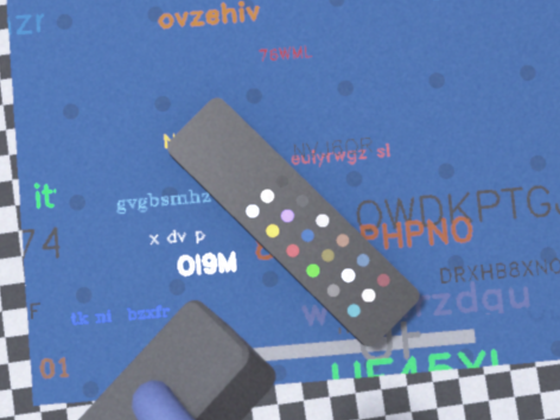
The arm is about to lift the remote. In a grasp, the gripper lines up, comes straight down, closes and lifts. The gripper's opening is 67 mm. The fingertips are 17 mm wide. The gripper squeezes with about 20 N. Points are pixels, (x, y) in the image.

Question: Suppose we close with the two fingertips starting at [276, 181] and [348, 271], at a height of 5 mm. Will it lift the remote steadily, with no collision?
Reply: No.
